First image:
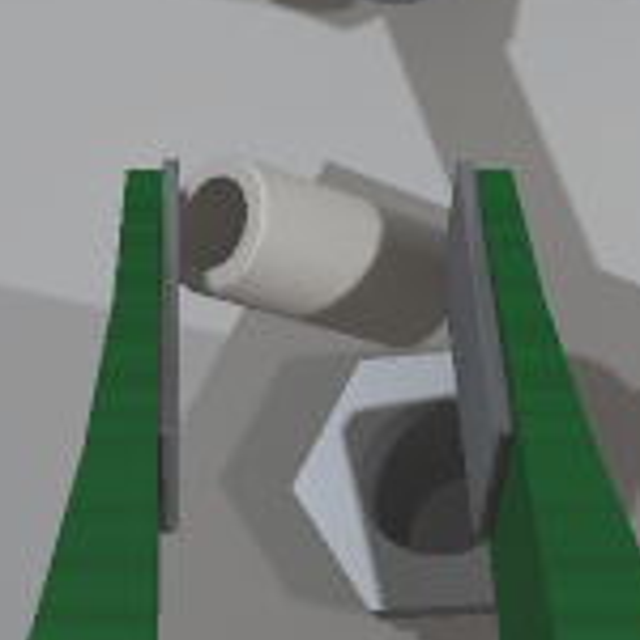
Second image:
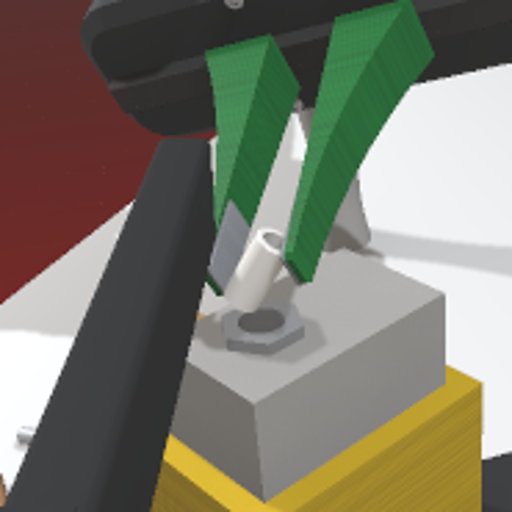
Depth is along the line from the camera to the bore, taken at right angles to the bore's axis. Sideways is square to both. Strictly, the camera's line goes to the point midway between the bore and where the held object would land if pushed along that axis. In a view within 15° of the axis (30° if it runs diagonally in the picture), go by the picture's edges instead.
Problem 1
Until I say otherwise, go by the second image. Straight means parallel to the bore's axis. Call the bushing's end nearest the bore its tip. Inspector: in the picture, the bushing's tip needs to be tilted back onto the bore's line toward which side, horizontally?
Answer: Right

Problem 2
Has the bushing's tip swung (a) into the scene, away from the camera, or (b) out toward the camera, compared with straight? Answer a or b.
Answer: a

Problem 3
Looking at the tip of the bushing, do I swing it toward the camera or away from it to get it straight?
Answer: Toward

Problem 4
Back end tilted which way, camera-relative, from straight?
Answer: Toward the camera.

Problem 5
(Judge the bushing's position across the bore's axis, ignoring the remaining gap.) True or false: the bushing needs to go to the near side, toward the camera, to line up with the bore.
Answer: False

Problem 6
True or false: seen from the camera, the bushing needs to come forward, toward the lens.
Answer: False

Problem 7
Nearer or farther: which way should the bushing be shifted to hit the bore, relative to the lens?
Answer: Farther

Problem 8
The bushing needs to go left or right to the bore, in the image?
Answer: Right
